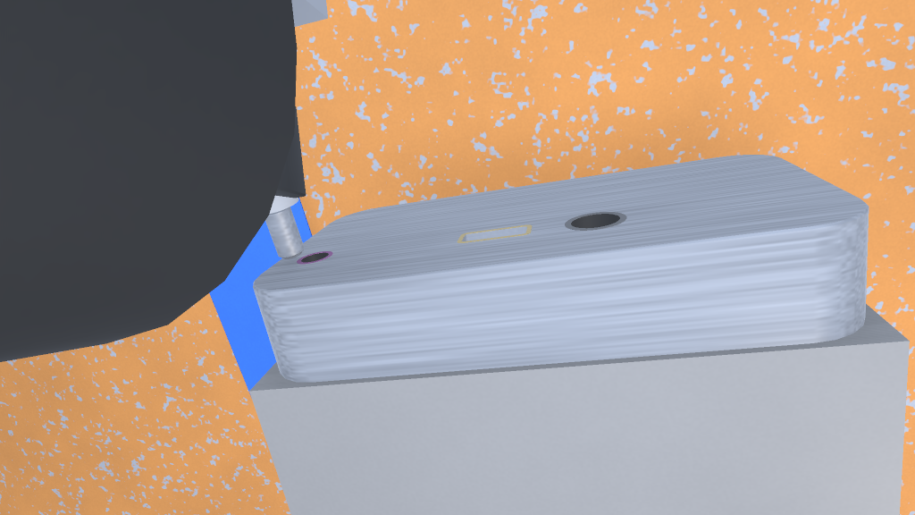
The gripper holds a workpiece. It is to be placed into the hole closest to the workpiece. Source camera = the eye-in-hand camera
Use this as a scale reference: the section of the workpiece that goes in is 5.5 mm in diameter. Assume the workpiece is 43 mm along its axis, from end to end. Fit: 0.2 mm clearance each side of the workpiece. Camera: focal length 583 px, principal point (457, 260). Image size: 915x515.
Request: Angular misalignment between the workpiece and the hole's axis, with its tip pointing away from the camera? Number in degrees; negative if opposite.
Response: 6

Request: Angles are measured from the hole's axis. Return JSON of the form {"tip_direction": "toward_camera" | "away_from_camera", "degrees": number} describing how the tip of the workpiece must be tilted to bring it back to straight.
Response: {"tip_direction": "toward_camera", "degrees": 6}

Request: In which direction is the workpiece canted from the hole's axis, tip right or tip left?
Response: right

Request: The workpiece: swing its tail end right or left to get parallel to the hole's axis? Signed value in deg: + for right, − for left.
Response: 3

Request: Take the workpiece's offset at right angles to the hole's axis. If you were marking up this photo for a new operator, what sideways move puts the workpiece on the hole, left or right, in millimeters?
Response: Right, 4.2 mm

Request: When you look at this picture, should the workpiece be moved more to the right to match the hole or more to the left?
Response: right

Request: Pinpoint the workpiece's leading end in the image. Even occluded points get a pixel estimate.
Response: (292, 255)

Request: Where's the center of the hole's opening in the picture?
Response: (314, 257)

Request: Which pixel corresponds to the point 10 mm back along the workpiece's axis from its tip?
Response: (276, 210)

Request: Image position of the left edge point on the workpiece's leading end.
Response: (283, 257)

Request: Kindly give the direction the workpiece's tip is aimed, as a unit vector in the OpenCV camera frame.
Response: [0.20, 0.89, 0.41]

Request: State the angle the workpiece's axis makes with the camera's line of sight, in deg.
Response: 71°

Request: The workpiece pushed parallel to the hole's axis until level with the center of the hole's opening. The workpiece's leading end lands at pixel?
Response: (294, 262)
